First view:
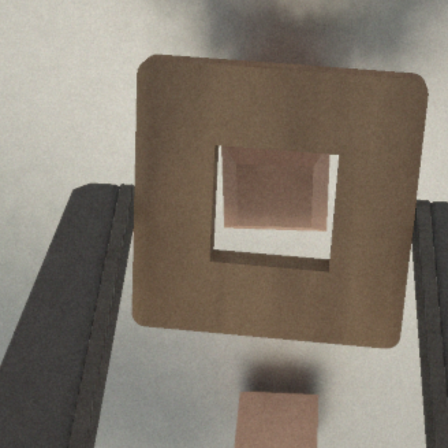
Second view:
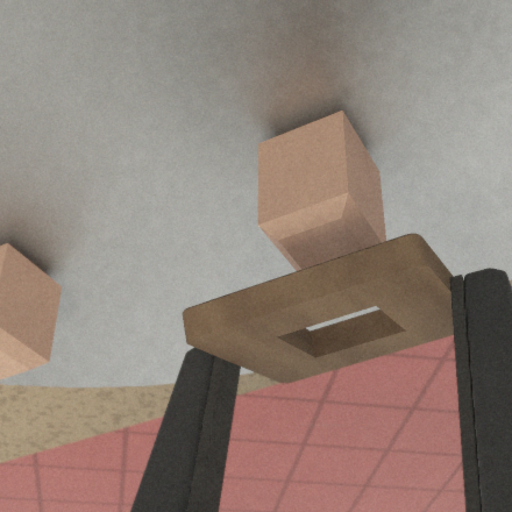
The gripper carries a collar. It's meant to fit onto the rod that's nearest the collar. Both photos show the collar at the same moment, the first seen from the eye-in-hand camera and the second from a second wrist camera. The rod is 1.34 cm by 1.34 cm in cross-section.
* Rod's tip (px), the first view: (274, 196)
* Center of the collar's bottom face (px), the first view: (275, 198)
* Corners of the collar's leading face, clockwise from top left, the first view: (144, 52), (427, 73), (397, 335), (138, 311)
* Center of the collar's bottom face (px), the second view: (337, 305)
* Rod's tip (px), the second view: (324, 249)
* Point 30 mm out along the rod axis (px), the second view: (333, 446)
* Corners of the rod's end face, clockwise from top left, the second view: (277, 240), (341, 218), (369, 258), (309, 278)
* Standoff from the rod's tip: 6 mm
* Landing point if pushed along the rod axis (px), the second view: (335, 267)
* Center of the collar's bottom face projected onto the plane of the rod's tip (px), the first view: (278, 167)

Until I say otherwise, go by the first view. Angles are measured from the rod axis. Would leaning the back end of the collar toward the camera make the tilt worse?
Yes

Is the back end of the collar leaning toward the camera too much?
Yes

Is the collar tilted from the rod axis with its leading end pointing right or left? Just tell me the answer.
Right

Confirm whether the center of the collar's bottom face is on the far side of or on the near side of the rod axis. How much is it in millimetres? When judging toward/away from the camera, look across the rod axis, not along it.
Near side, 4 mm

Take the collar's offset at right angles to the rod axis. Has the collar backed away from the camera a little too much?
No

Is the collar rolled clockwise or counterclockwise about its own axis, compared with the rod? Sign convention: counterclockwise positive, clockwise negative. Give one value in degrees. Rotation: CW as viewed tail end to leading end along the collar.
-2

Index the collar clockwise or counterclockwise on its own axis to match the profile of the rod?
Counterclockwise

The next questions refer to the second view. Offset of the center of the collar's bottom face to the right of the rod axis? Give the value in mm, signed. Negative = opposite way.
+1

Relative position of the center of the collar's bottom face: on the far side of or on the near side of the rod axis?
Far side

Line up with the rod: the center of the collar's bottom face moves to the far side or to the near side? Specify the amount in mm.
Near side, 4 mm
